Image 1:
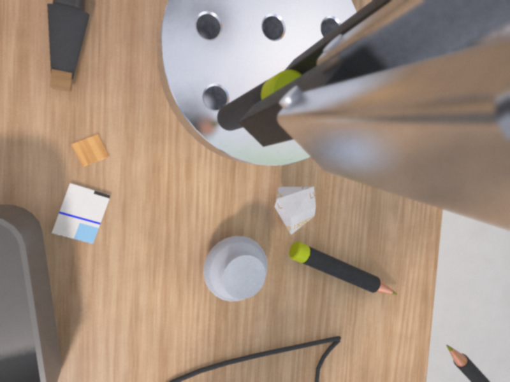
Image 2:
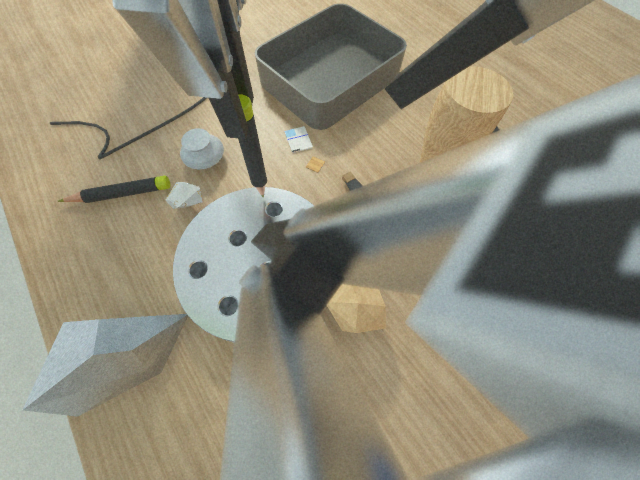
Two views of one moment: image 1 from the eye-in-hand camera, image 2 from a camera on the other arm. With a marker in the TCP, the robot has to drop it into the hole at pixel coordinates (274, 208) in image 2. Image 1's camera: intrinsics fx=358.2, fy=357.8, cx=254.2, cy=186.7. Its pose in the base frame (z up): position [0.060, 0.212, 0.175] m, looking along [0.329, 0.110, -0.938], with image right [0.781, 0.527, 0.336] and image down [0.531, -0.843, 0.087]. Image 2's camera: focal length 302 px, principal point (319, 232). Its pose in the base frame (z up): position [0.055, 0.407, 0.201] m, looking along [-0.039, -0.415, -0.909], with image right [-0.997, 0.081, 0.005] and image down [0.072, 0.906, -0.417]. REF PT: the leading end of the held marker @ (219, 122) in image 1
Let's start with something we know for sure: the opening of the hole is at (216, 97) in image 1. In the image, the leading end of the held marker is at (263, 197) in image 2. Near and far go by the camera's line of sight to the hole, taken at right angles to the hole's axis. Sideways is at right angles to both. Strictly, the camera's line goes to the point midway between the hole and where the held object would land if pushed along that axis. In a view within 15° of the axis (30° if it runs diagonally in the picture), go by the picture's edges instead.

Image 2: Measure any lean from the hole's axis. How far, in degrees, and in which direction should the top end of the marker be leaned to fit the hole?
1.8° to the left

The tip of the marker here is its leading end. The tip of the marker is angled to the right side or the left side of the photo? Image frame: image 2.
It is angled to the left side.

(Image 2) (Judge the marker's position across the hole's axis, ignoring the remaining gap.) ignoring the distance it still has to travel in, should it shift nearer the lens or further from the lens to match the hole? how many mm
nearer the lens, 13.4 mm

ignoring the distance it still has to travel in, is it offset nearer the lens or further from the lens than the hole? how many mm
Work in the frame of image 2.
further from the lens, 13.4 mm

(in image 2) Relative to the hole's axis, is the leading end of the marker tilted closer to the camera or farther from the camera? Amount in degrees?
0.1° closer
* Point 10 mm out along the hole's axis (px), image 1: (220, 95)
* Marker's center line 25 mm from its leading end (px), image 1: (229, 117)
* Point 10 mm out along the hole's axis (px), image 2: (272, 203)
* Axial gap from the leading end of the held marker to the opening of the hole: 2.7 mm
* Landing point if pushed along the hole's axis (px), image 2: (263, 198)
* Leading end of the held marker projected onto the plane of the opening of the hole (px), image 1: (218, 122)
